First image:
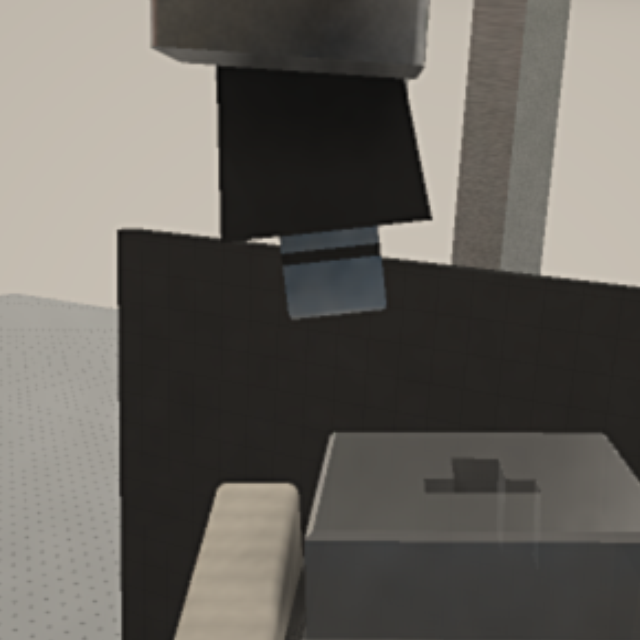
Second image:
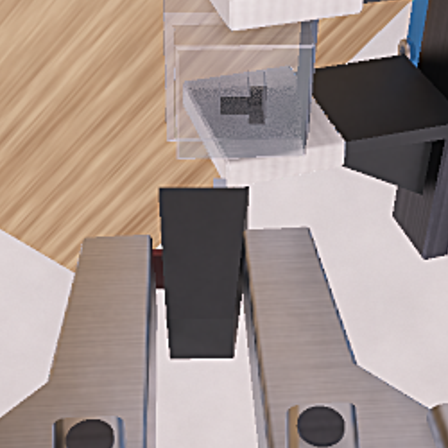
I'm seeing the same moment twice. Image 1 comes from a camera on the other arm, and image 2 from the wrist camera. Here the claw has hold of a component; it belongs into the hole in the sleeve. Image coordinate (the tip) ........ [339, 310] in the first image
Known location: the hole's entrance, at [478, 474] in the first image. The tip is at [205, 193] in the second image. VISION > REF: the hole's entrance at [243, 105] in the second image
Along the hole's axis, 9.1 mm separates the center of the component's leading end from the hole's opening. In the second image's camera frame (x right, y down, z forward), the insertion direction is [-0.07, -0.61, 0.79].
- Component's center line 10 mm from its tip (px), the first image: [321, 148]
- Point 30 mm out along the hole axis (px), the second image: [262, 245]
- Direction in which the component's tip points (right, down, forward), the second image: [0.00, -0.69, 0.72]
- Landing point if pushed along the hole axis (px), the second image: [202, 154]
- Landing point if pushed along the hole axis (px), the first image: [341, 446]
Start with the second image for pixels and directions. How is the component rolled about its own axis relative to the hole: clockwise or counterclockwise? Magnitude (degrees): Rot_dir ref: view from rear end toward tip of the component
Counterclockwise, 2 degrees
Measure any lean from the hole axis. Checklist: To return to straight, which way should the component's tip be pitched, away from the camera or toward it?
The tip should be pitched 6° away from the camera.
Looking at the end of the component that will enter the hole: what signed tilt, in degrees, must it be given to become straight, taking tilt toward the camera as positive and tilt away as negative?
-6°
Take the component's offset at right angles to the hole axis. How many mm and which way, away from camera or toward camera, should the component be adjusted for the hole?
8 mm toward the camera.
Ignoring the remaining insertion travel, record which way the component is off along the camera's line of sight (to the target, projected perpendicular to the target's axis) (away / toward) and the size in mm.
Away, 8 mm
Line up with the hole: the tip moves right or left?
Right
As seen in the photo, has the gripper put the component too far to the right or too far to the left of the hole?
It has put it too far to the left.
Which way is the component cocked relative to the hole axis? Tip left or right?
Right
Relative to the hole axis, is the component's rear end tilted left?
Yes
